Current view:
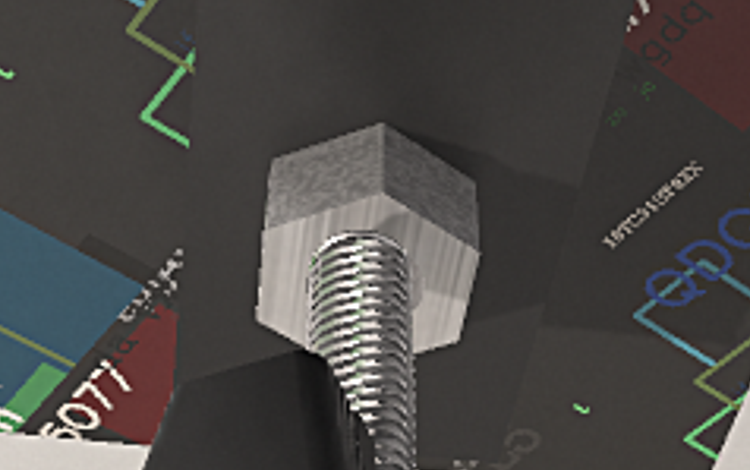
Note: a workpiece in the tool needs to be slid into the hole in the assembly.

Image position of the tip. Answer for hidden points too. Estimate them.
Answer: (360, 266)
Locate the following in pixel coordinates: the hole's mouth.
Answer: (365, 287)
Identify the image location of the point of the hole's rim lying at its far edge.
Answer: (364, 329)
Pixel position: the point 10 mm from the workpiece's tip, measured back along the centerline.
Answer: (358, 390)
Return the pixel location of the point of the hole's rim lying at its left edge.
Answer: (307, 286)
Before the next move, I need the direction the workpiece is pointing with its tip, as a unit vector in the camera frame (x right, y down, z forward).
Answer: [0.02, -0.72, 0.69]
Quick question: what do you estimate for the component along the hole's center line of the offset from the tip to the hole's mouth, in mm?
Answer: 3.0 mm
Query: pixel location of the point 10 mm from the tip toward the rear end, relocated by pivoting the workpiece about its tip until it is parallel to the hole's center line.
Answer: (358, 390)
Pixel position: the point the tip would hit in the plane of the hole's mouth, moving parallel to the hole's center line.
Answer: (361, 232)
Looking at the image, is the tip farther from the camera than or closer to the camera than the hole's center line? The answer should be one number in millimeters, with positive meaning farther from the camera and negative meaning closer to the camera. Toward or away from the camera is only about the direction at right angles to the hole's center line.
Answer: -4.3
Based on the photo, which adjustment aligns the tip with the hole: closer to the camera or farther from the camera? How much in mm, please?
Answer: Farther, 4.3 mm
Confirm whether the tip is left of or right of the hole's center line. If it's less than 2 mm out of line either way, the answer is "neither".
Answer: neither
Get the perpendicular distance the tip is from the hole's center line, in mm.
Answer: 4.3 mm
